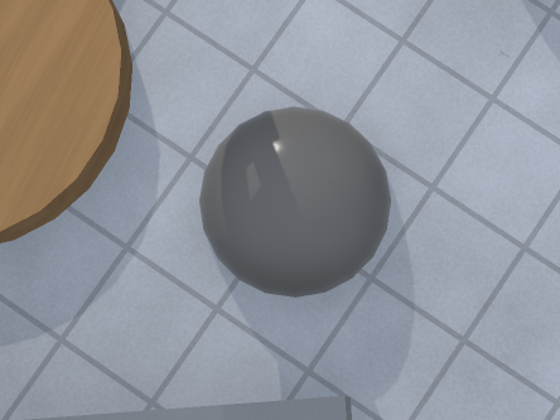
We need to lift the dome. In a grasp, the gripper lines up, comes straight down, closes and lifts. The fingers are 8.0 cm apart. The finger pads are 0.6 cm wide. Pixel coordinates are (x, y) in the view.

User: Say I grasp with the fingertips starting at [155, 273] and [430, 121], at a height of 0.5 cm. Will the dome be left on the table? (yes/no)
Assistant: no
